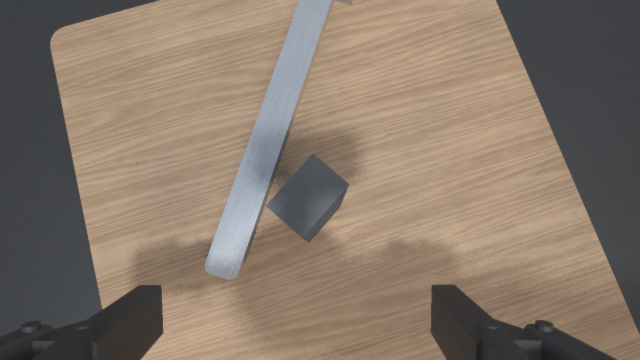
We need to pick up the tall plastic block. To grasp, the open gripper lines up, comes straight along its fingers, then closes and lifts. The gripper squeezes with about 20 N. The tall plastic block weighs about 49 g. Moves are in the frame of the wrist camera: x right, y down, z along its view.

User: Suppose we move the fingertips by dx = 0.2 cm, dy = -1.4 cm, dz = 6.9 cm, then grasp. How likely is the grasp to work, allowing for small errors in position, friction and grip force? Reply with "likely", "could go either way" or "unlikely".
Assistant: unlikely

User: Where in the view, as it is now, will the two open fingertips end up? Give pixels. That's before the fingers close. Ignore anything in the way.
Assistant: (215, 244) and (399, 243)

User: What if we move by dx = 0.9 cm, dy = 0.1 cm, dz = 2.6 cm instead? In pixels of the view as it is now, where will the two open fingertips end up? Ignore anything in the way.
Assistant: (205, 291) and (434, 291)

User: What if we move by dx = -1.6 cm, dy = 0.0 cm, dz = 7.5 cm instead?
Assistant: (187, 267) and (367, 266)

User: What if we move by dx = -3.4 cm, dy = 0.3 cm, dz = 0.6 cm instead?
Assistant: (84, 312) and (342, 311)

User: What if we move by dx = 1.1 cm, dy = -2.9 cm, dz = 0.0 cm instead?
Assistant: (190, 236) and (458, 235)

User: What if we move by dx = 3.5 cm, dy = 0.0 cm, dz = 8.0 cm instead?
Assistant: (276, 264) and (452, 264)

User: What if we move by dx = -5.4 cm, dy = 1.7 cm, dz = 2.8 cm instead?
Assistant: (70, 326) and (296, 326)

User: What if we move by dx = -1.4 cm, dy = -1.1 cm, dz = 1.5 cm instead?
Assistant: (143, 273) and (387, 272)
